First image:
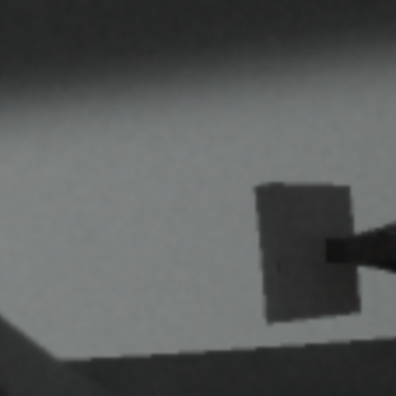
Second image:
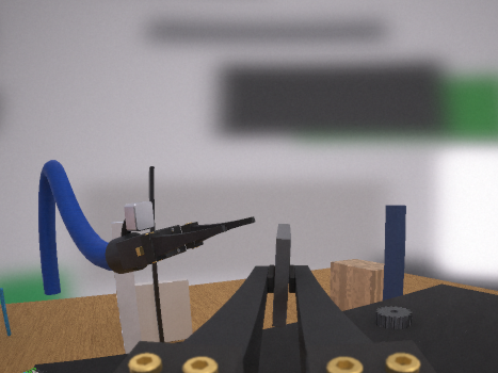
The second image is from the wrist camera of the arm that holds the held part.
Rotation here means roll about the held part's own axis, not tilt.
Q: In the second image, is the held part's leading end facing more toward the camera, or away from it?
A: away

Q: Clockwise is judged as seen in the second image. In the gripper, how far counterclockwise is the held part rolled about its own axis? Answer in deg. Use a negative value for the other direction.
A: -3.7

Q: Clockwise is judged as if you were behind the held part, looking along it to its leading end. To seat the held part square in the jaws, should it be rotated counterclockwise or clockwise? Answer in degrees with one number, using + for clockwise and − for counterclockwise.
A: -3.7
